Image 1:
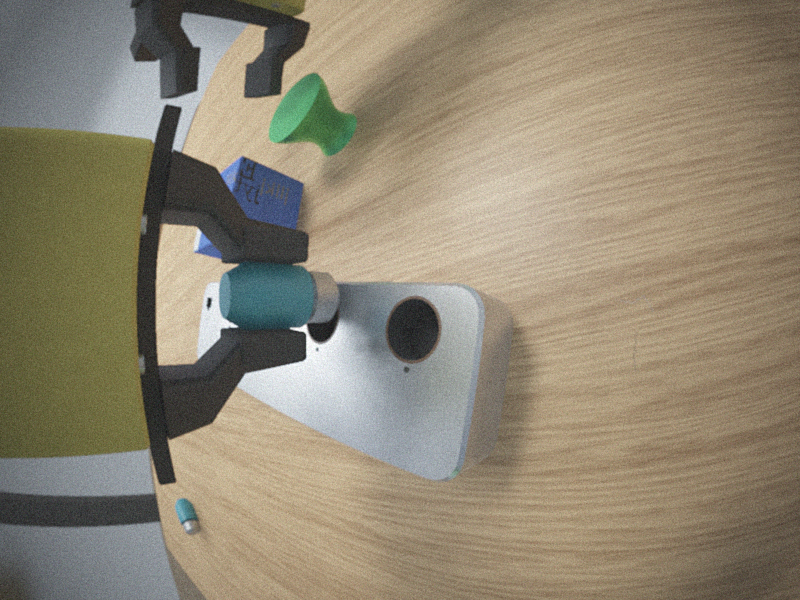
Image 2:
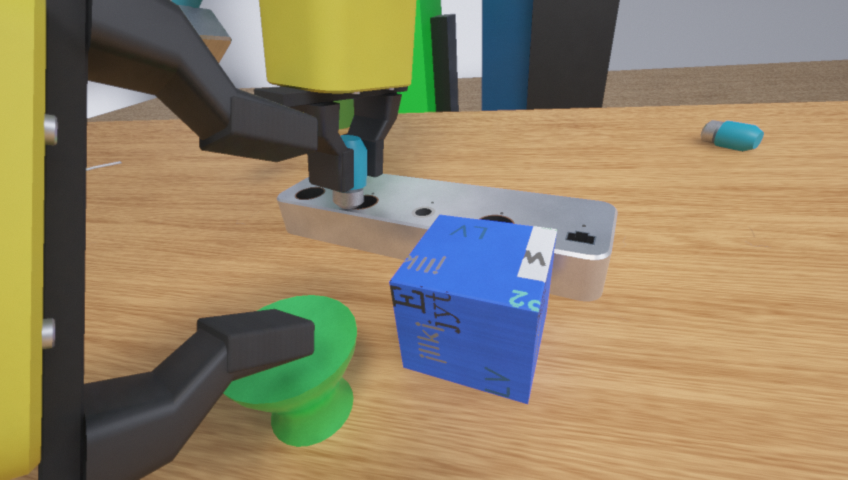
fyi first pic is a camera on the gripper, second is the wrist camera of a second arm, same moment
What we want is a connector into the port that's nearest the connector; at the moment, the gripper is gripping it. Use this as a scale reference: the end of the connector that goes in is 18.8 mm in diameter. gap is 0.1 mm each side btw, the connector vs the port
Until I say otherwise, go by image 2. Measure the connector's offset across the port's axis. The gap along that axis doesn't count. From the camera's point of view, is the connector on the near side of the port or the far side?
The near side.

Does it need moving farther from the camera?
Yes.

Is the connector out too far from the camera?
No

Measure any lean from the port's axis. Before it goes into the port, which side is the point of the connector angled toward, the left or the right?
It's angled toward the left.

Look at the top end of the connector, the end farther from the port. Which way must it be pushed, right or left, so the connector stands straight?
Left

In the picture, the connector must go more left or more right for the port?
More right

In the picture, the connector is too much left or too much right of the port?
Too much left

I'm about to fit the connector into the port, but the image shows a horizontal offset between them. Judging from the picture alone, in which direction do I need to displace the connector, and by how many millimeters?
Right, 9.1 mm.

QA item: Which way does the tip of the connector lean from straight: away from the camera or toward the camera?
The tip leans 3° toward the camera.
